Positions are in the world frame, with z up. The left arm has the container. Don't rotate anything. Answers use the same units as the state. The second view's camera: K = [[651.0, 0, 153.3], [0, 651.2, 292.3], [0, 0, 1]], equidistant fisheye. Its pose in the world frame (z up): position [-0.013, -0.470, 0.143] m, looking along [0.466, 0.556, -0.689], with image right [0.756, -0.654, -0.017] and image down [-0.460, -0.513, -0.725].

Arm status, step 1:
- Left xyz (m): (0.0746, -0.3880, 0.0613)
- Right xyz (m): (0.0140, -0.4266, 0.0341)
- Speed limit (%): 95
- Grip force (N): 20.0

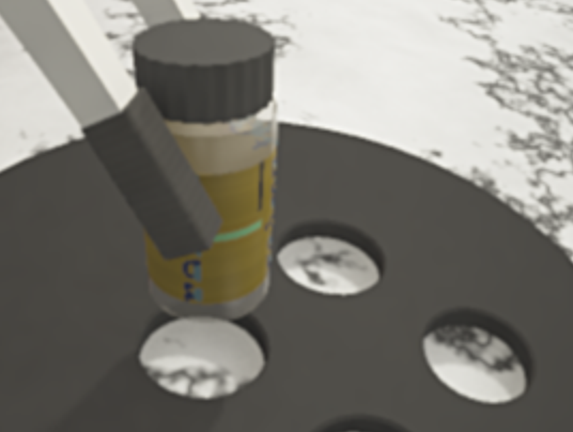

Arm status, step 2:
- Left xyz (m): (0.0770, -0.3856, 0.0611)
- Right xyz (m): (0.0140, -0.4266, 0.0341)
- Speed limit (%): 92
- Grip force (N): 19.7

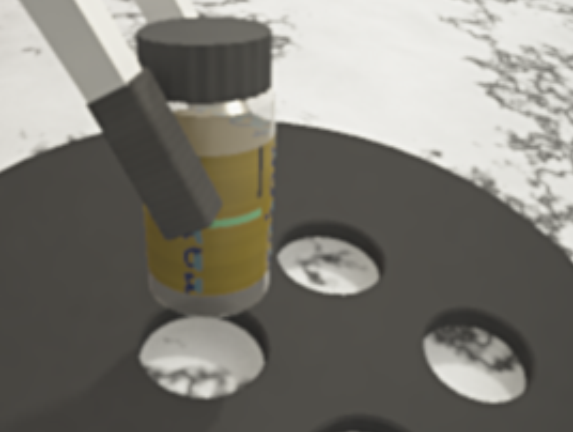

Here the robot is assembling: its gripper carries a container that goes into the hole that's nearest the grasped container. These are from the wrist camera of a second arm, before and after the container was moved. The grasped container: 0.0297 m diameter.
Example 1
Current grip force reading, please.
19.7 N

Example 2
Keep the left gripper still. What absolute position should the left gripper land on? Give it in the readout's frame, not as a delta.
(0.0770, -0.3856, 0.0611)
